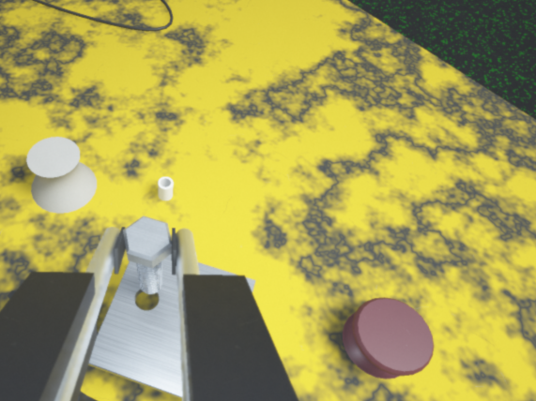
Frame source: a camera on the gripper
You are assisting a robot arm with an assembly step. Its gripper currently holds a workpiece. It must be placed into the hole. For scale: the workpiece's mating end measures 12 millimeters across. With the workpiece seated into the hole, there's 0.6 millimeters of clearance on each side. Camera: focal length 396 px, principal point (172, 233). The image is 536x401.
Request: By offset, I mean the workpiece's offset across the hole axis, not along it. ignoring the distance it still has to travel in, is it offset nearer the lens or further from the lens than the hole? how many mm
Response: further from the lens, 5 mm
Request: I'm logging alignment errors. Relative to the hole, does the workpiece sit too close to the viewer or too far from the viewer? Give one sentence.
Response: It sits too far from the viewer.
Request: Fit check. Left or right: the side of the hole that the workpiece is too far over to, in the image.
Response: Right
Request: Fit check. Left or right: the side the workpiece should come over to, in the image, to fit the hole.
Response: Left
